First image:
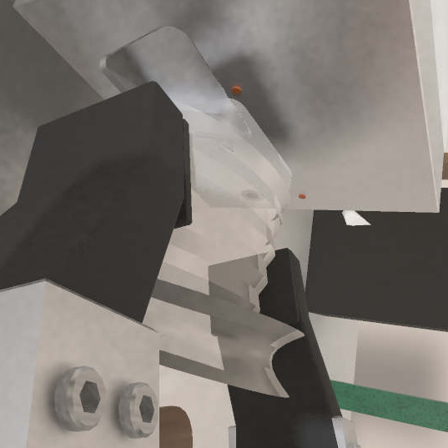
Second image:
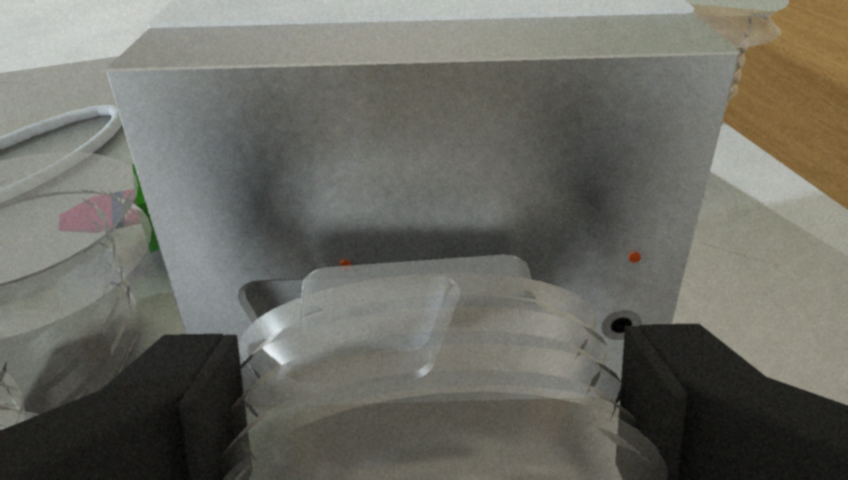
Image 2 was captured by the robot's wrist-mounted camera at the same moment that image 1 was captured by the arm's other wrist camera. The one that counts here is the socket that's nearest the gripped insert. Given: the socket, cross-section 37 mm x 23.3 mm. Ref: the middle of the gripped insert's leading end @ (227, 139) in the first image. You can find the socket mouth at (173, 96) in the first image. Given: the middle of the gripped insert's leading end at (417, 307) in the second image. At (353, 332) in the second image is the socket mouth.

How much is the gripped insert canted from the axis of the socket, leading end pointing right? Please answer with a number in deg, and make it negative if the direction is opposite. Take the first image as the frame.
3

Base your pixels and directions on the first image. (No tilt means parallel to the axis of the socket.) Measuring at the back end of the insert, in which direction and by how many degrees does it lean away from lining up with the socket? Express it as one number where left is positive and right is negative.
+3°

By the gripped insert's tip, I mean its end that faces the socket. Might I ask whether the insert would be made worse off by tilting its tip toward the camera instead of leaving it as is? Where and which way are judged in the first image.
Yes

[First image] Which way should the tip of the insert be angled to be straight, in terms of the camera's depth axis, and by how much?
Away from the camera, 7°

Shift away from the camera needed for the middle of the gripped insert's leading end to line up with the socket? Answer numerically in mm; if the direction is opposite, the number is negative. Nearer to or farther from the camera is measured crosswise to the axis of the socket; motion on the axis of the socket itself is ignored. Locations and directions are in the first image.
-4.5

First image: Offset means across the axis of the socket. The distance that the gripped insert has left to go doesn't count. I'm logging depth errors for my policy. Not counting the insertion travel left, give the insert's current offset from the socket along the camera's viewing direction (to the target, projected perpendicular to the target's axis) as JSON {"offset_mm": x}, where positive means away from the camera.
{"offset_mm": 4.5}
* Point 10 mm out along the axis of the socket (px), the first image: (162, 134)
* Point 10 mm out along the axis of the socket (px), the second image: (349, 372)
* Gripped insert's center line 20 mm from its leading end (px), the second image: (427, 405)
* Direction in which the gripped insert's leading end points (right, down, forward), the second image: [-0.09, -0.65, 0.76]
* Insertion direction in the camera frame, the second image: [-0.01, -0.57, 0.82]
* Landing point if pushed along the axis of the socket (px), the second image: (416, 292)
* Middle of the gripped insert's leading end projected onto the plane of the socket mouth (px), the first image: (231, 124)
